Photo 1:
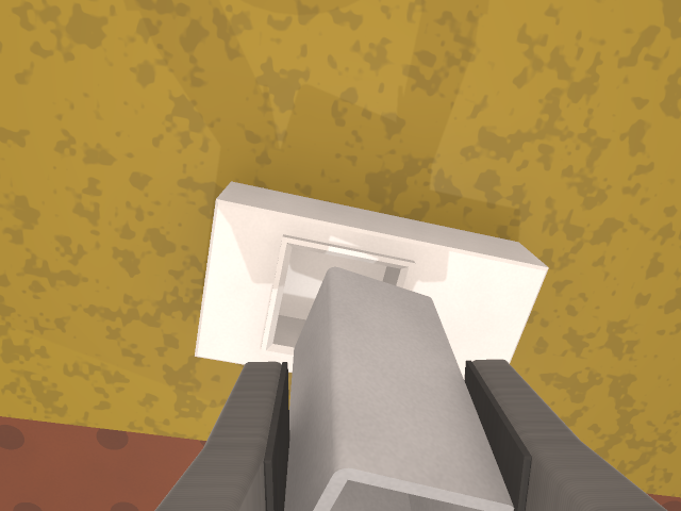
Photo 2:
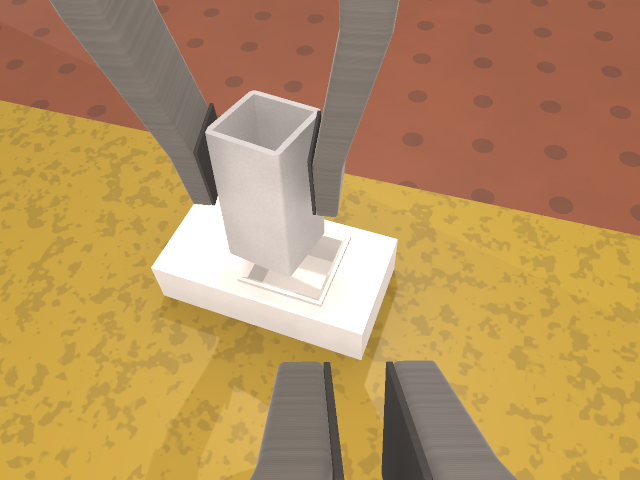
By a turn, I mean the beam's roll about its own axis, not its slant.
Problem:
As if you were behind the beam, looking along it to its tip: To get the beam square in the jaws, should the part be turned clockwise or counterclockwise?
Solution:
Counterclockwise
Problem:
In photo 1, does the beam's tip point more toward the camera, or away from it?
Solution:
Away
